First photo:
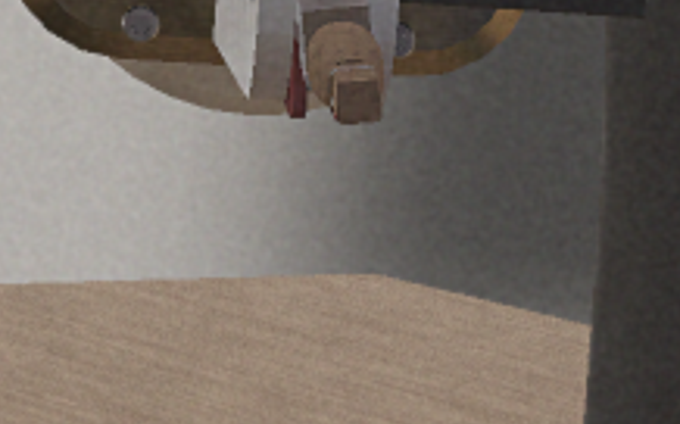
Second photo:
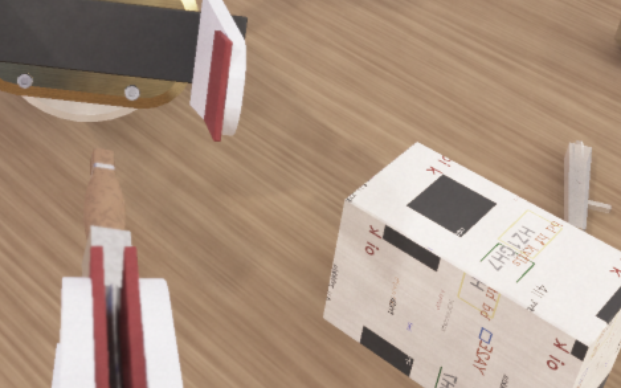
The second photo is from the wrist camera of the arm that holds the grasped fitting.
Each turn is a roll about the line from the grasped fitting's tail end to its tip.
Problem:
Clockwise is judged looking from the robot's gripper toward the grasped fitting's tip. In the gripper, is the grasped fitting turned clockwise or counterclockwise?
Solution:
clockwise
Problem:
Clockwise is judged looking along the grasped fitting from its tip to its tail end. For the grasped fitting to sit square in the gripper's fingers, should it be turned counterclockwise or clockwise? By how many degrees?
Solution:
clockwise, 9°
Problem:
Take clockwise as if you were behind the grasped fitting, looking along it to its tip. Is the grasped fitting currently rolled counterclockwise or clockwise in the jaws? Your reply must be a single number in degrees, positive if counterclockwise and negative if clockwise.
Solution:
-9
